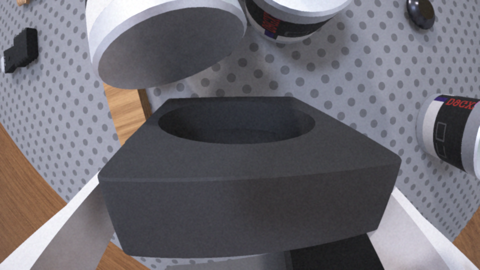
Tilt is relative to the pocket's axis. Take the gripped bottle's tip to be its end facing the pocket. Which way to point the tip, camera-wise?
Away from the camera.
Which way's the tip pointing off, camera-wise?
Toward the camera.
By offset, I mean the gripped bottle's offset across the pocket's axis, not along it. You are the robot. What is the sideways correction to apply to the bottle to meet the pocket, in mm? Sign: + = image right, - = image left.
+26.4 mm
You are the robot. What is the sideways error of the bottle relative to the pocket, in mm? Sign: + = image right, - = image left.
-26.4 mm
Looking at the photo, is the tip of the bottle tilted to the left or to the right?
To the right.
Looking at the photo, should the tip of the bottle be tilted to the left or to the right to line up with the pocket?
To the left.
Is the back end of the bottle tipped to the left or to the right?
left
